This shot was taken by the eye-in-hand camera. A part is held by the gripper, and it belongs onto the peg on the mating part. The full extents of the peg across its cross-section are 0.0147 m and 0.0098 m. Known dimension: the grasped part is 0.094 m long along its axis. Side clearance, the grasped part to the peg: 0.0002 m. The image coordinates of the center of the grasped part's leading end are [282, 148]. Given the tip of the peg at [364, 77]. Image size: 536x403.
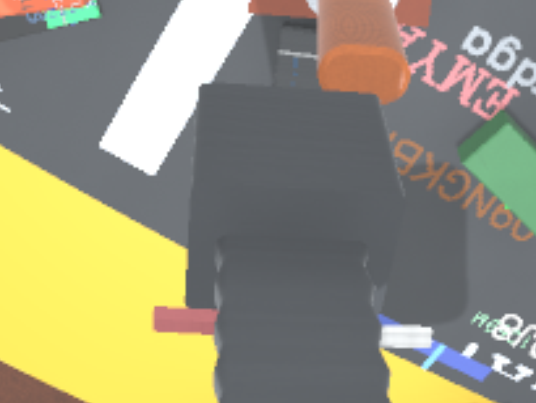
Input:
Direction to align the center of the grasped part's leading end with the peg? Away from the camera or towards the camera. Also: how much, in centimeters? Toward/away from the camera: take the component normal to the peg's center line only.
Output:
0.67 cm towards
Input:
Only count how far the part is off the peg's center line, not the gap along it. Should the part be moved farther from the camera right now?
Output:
No
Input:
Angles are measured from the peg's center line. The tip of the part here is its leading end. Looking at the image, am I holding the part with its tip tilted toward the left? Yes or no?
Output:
Yes
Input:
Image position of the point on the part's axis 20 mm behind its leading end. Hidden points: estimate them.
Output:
[289, 235]
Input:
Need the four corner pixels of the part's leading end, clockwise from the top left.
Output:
[198, 80], [381, 92], [359, 209], [190, 200]
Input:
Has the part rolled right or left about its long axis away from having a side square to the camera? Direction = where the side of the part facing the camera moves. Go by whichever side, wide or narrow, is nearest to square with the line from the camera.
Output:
right
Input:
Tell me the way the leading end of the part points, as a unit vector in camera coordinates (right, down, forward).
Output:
[-0.07, -0.50, 0.86]
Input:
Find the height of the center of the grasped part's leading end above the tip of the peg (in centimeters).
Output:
1.16
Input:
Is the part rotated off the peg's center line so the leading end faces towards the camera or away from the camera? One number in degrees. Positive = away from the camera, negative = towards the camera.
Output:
-9
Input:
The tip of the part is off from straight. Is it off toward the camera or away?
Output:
toward
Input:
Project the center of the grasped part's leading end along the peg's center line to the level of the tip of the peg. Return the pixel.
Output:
[285, 117]
